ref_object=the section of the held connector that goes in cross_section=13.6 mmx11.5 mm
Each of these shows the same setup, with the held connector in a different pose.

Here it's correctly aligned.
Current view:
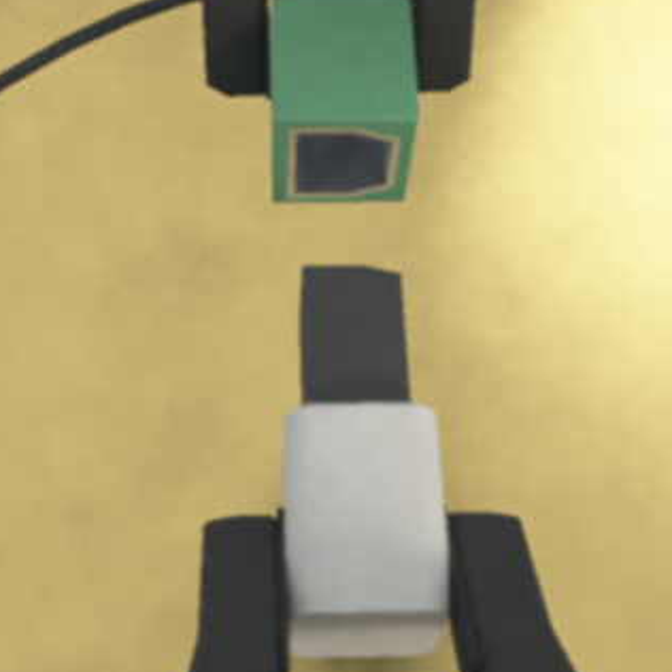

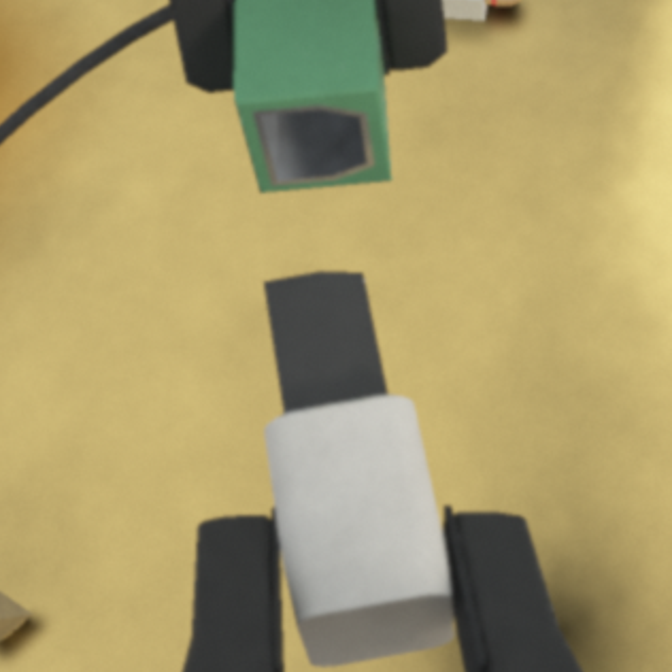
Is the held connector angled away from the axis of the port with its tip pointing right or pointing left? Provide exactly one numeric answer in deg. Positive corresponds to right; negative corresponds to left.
-7.5
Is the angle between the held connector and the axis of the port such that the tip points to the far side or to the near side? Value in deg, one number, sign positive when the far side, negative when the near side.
-0.2
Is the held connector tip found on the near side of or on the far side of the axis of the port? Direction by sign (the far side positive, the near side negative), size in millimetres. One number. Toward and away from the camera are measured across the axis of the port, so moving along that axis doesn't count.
4
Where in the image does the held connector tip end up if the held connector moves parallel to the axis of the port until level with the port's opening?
(314, 165)

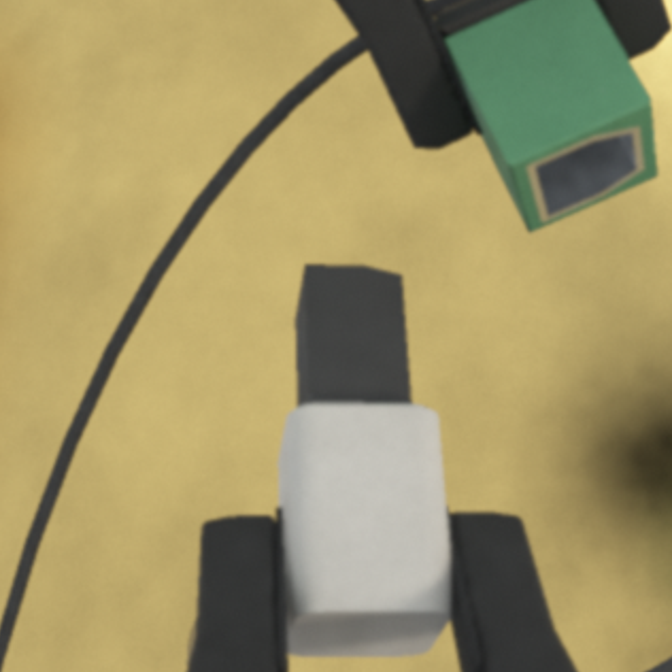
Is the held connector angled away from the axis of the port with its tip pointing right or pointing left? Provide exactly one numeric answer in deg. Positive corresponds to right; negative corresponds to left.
16.4
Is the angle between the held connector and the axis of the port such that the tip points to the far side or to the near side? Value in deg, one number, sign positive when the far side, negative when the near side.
5.7
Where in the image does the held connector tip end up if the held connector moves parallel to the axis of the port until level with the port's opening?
(342, 277)

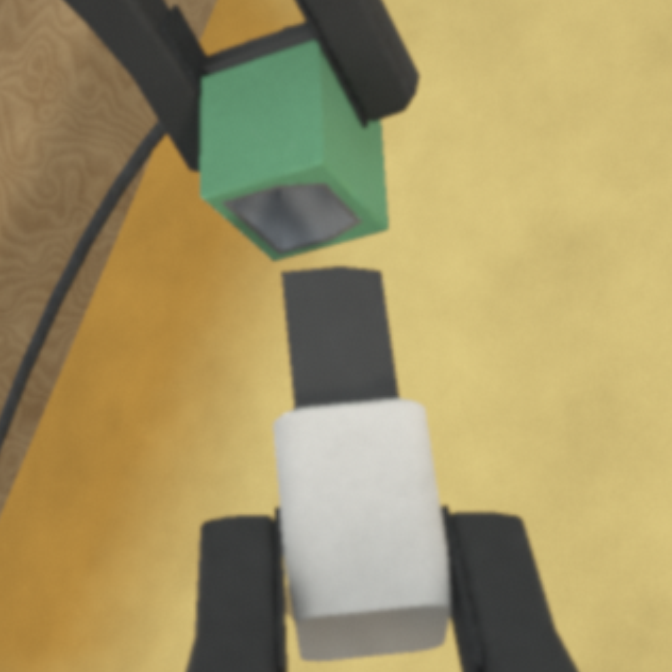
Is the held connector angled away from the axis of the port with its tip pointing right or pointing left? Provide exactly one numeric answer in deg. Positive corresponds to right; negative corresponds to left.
-3.8
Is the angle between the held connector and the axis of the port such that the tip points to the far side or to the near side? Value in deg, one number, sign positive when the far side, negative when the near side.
0.5
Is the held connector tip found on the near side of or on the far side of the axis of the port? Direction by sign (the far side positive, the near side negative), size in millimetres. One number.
-7
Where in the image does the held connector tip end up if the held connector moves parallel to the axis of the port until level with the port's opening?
(327, 184)
